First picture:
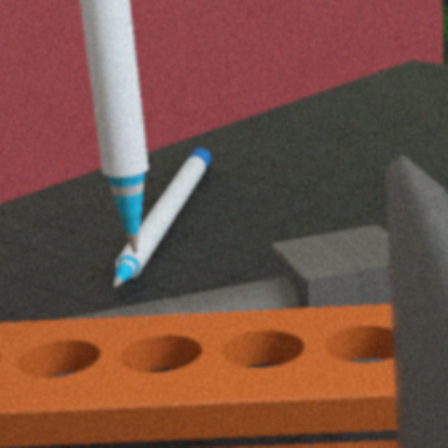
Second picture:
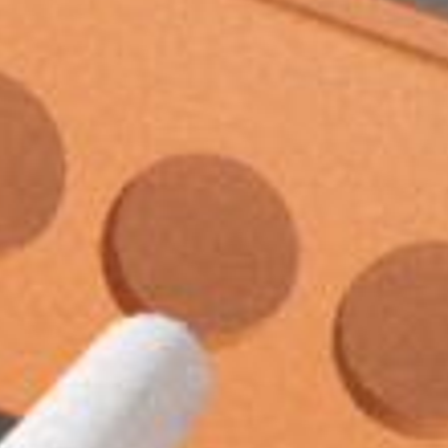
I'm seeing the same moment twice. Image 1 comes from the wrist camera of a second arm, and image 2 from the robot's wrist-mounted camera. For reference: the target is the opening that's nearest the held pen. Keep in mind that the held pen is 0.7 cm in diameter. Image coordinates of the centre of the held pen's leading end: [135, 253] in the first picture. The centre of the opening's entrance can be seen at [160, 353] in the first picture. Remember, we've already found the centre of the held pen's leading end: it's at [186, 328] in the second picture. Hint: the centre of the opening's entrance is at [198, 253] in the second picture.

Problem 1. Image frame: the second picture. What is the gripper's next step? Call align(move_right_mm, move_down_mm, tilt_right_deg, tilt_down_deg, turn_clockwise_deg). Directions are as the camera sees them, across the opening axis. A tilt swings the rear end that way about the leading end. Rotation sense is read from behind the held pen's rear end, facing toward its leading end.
align(-2.0, -1.6, 0, 0, 0)
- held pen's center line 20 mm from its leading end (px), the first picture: [120, 131]
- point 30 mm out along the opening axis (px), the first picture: [140, 180]
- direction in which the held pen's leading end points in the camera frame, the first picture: [0.06, 0.91, 0.40]
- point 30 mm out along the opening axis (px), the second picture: [121, 340]
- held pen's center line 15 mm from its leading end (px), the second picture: [145, 379]
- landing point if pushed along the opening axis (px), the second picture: [226, 278]
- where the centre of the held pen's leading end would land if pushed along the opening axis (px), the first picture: [147, 351]
